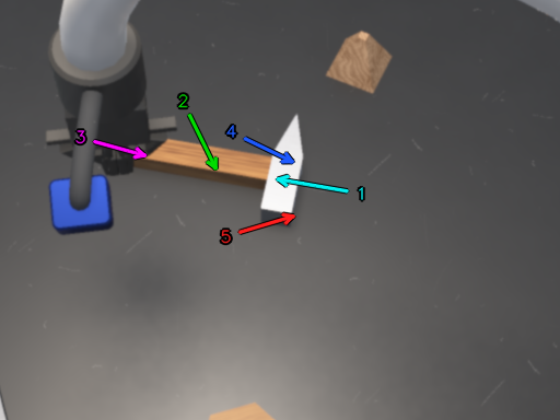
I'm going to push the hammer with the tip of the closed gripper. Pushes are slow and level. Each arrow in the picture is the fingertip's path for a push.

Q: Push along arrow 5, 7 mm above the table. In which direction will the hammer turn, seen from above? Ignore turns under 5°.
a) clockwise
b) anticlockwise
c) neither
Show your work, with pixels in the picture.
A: The push goes from (240, 232) to (292, 216).
In the picture, it goes mostly right.
The center of mass is at (276, 176).
The push's line passes below the center of mass.
Pushing right, below the center of mass, turns it counterclockwise.
Answer: b
